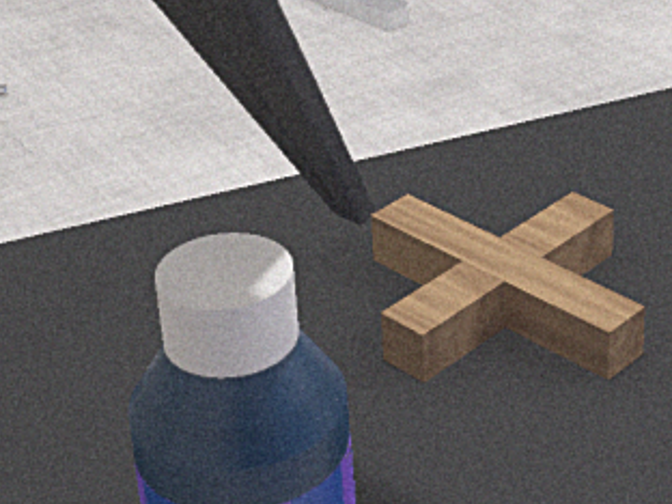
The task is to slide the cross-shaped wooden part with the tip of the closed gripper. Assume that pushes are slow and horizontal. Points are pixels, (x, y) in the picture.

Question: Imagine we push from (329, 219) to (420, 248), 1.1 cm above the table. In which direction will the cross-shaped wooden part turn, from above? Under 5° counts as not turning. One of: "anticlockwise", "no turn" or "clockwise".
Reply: no turn

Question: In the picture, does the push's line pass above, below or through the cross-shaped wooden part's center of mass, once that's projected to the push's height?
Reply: Through it

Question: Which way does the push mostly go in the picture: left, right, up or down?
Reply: right
